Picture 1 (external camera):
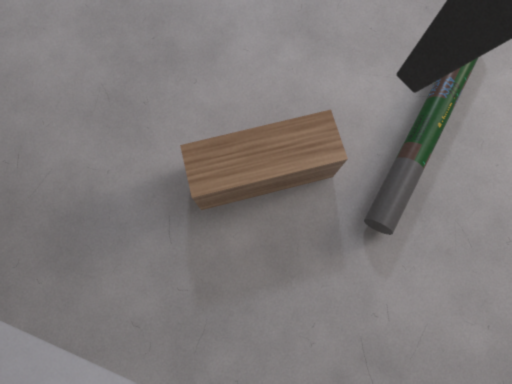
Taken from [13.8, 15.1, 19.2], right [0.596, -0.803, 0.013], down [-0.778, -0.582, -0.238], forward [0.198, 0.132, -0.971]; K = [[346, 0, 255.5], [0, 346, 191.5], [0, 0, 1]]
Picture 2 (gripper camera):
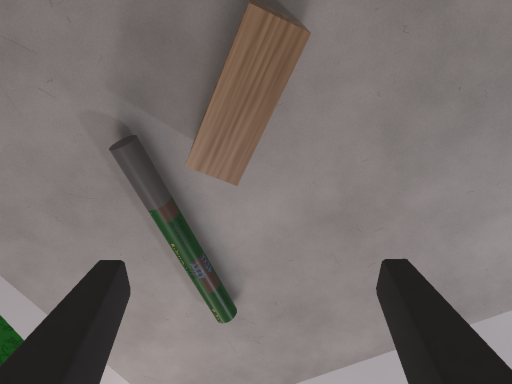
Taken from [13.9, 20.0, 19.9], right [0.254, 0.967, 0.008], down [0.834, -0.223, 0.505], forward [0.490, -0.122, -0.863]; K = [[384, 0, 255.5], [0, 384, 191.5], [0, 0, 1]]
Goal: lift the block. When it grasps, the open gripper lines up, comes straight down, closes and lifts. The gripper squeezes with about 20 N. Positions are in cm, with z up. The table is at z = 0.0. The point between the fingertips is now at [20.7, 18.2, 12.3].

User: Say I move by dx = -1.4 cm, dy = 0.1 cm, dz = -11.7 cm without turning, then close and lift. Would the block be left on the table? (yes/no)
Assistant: no

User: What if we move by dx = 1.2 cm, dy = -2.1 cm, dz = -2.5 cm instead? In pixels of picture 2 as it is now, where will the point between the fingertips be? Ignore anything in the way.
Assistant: [204, 262]
